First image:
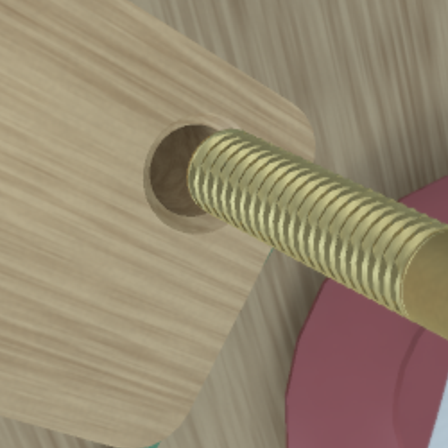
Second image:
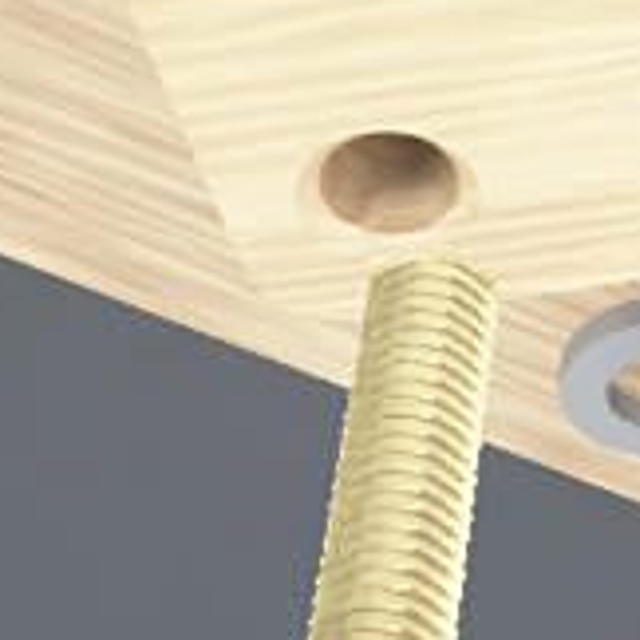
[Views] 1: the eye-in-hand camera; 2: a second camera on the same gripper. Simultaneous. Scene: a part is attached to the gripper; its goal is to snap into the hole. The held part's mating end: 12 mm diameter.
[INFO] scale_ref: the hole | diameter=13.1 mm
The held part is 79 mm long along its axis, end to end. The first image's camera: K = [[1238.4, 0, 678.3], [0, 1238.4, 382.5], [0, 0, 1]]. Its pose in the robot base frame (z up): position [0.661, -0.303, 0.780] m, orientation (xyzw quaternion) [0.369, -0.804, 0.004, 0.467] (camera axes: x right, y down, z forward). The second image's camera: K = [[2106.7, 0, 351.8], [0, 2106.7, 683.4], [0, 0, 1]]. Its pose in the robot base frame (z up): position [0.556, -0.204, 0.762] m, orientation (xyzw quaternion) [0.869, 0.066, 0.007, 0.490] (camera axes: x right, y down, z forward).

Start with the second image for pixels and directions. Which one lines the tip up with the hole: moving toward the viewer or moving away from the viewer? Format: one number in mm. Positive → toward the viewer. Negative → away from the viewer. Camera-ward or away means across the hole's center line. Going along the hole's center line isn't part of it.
0.1
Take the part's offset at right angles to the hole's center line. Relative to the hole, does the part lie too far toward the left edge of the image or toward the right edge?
It lies too far toward the right edge.
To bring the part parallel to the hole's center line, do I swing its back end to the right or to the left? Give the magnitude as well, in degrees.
Right, 5°
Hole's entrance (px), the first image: (202, 174)
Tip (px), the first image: (225, 171)
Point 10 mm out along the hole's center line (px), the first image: (242, 192)
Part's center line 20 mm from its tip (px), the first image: (322, 219)
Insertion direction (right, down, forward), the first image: [-0.75, -0.34, 0.56]
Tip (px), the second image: (433, 294)
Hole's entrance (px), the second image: (388, 200)
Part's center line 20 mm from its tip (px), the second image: (406, 472)
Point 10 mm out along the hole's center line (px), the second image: (383, 282)
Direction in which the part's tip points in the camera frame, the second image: [0.13, -0.84, 0.52]
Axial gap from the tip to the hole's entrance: 10.9 mm
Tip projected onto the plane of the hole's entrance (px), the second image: (437, 203)
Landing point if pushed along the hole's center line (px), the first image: (181, 152)
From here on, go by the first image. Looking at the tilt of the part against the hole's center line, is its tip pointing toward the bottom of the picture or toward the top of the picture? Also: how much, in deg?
Up, 2°
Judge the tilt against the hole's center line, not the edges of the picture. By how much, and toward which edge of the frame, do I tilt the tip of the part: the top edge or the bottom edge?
2° toward the bottom edge
